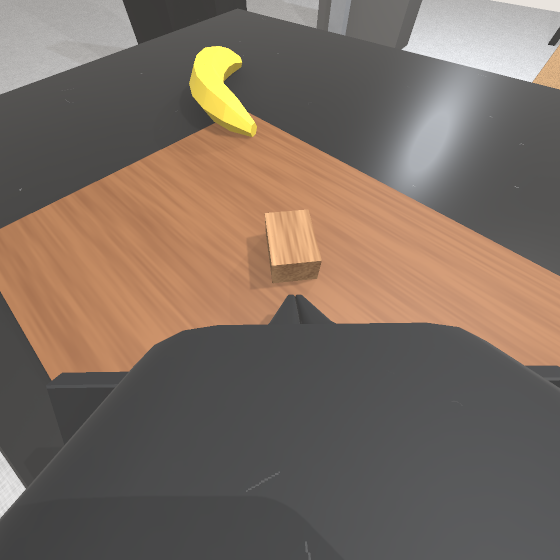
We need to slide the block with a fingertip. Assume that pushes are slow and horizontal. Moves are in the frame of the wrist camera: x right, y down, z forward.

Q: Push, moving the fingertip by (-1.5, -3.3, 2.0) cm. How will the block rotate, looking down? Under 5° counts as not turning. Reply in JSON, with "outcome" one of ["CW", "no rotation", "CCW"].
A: {"outcome": "CW"}

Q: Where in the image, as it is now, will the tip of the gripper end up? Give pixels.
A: (268, 252)

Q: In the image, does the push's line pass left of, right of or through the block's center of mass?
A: Left of it

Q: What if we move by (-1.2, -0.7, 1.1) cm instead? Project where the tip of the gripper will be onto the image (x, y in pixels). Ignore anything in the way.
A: (273, 296)

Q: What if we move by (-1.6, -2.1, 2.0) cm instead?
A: (266, 271)

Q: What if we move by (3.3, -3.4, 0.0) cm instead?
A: (357, 245)

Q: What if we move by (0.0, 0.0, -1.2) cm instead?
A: (296, 312)
